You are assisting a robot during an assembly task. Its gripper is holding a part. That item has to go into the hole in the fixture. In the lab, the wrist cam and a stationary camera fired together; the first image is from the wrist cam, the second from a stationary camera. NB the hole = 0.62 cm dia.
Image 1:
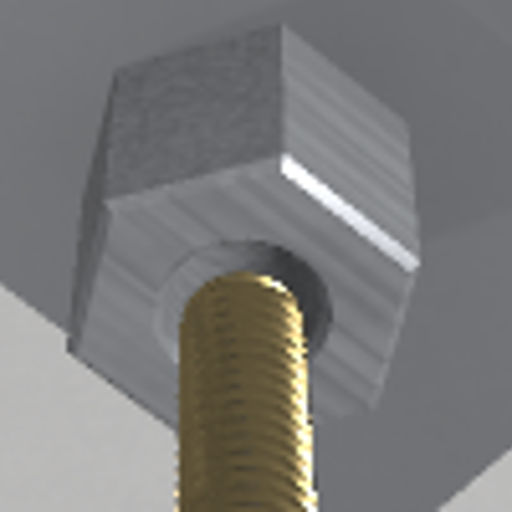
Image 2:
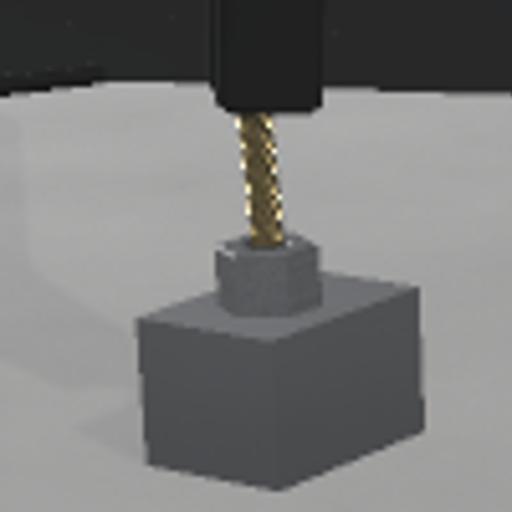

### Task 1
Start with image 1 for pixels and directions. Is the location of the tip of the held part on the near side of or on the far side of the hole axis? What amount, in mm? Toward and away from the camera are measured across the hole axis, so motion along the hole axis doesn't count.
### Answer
0.2 mm to the far side
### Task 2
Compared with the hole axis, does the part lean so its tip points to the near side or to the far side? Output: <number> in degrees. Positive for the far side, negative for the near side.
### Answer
+2
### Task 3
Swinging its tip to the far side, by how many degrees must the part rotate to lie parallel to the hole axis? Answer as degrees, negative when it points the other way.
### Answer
-2
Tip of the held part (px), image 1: (242, 322)
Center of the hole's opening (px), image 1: (242, 314)
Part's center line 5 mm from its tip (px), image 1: (244, 415)
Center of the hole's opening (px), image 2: (266, 244)
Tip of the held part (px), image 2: (267, 242)
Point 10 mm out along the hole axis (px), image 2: (262, 172)
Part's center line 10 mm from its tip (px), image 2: (260, 170)
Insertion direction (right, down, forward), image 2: [0.01, 0.91, 0.41]
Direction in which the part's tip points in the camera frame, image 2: [0.05, 0.92, 0.39]
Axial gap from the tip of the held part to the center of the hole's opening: 0.3 mm
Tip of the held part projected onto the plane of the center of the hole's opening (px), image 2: (267, 244)
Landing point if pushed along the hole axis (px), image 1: (242, 317)
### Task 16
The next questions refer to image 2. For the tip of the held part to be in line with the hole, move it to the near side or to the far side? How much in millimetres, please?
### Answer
0.0 mm
